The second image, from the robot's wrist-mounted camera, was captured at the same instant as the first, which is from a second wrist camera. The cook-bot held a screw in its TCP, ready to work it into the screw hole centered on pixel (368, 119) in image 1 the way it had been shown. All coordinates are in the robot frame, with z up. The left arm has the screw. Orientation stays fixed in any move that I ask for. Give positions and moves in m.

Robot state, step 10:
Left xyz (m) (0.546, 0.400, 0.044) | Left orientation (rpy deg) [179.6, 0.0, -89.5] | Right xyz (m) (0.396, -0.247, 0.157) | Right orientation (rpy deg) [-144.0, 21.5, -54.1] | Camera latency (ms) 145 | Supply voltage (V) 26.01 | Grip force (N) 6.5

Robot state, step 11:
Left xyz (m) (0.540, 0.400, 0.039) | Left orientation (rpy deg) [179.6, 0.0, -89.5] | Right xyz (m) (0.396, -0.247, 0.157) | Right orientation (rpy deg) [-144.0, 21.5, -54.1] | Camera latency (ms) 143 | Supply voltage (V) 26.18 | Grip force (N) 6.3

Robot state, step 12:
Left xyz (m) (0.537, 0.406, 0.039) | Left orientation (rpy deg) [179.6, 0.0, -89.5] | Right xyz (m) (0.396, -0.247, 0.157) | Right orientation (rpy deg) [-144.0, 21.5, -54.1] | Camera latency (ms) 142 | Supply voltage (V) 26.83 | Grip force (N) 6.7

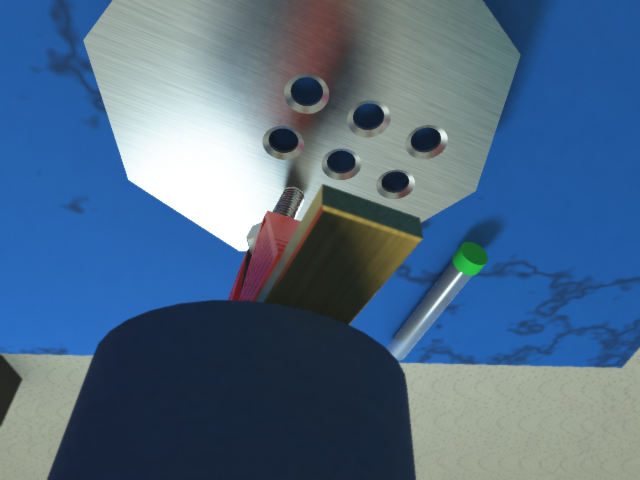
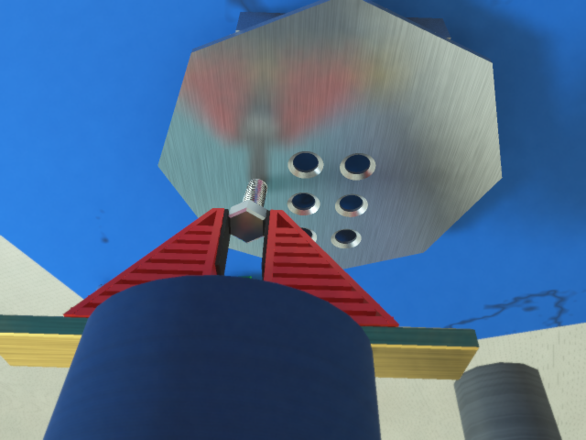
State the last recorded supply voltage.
26.83 V
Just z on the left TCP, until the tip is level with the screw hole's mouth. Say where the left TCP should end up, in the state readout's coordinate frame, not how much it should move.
(0.537, 0.406, 0.038)
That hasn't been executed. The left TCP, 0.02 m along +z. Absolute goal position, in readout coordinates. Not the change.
(0.537, 0.406, 0.059)
